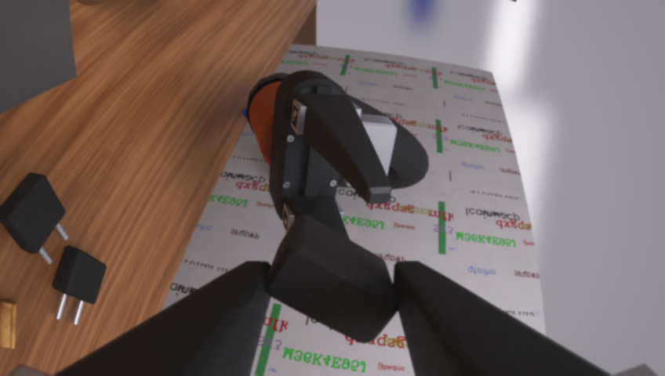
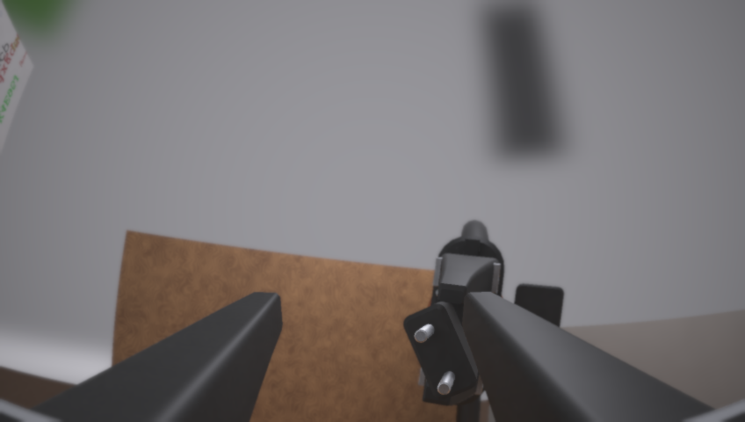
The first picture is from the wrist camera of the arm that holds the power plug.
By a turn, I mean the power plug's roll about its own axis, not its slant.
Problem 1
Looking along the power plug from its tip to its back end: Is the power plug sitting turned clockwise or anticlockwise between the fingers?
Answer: Anticlockwise

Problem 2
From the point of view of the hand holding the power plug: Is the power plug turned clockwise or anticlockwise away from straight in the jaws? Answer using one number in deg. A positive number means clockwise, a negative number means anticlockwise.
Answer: +32

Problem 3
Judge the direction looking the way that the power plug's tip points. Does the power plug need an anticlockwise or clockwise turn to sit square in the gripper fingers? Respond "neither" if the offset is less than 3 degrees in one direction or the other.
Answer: Anticlockwise
